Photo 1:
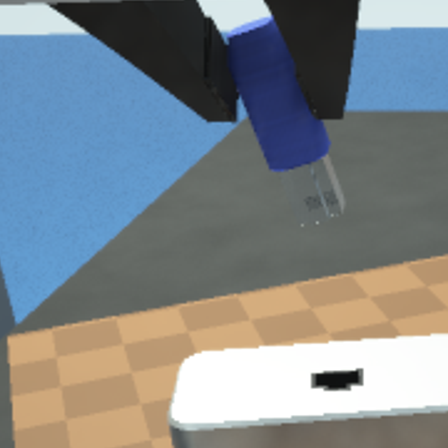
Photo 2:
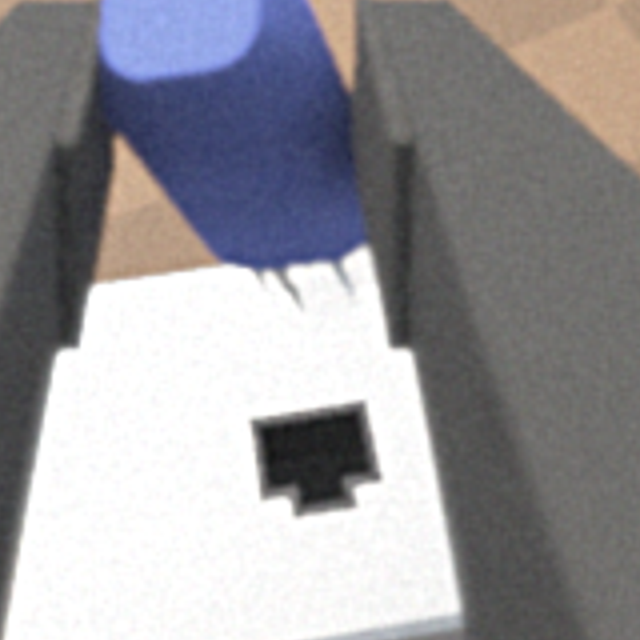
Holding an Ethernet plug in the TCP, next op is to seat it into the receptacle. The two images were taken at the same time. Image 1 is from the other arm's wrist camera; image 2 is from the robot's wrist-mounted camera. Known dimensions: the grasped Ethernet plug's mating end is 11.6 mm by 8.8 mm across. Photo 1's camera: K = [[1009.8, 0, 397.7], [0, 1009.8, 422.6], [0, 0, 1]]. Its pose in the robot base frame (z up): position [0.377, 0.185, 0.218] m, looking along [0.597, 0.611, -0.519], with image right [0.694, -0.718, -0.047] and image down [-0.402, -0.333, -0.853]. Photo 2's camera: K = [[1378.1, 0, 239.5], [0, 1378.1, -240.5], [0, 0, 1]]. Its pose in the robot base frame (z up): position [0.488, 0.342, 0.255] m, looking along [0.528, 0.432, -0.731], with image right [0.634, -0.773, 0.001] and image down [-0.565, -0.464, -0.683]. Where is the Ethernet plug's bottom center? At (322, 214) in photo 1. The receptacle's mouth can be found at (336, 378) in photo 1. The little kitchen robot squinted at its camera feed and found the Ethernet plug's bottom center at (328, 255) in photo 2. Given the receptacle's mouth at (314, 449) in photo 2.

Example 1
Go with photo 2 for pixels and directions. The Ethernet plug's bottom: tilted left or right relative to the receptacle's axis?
right
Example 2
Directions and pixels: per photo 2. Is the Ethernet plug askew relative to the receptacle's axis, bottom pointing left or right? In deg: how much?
right, 14°
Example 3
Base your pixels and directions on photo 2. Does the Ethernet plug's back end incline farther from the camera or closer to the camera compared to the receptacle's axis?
closer
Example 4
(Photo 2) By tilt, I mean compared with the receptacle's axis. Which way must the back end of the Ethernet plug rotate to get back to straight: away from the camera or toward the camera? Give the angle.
Away from the camera, 6°
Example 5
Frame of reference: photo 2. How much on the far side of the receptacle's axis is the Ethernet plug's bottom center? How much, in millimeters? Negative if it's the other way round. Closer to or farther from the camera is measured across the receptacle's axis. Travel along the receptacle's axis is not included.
3
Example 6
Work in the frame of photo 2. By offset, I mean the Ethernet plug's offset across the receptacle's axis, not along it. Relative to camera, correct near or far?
Near
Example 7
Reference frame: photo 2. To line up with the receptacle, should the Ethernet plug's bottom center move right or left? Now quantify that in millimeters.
right, 1 mm
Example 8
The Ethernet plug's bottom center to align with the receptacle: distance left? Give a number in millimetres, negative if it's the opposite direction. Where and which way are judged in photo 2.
-1
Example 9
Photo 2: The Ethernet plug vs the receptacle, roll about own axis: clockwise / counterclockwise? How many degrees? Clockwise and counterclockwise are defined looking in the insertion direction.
clockwise, 8°
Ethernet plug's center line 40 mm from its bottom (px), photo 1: (261, 55)
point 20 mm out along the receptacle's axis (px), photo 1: (330, 310)
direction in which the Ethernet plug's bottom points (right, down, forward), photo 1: [0.31, 0.79, 0.53]
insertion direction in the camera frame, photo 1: [0.05, 0.85, 0.52]
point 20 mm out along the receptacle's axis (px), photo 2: (322, 387)
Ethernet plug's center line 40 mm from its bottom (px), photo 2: (207, 56)
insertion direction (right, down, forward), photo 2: [0.00, 0.68, 0.73]
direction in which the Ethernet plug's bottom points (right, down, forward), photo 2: [0.26, 0.61, 0.75]
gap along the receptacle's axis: 45 mm
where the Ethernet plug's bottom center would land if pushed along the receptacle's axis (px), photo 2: (309, 418)
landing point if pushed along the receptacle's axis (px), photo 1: (336, 372)
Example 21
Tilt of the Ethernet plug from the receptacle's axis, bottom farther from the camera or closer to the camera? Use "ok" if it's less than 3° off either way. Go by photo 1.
ok
